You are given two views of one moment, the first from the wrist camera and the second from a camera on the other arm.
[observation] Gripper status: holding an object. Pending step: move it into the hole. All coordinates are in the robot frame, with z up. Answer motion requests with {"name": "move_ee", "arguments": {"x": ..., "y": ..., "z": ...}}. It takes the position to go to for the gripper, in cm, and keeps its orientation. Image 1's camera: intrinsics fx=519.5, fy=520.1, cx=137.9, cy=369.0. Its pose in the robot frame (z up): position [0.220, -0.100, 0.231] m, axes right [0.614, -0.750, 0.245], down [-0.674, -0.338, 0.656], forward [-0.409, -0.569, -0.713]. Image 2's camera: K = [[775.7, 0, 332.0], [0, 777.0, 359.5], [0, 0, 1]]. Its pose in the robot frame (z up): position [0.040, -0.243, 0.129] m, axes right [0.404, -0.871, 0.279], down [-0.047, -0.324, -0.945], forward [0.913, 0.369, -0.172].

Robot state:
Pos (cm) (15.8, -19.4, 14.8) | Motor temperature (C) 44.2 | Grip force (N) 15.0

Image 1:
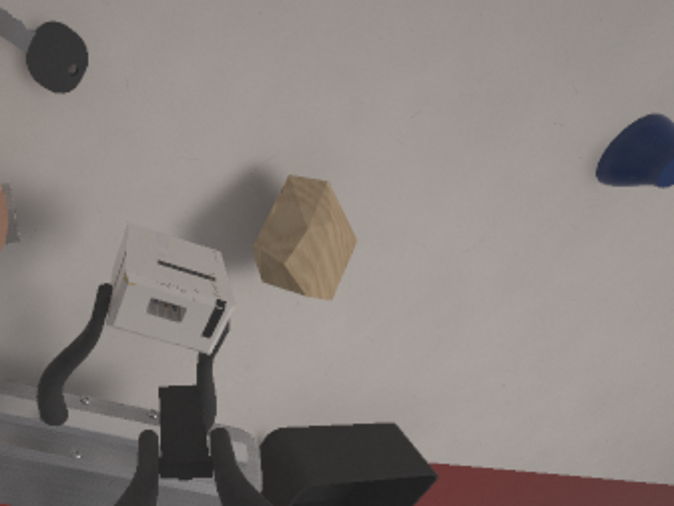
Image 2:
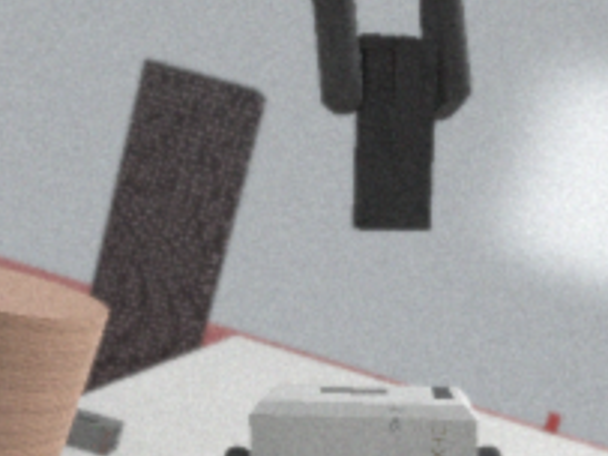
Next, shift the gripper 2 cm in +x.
{"name": "move_ee", "arguments": {"x": 17.8, "y": -19.4, "z": 14.8}}
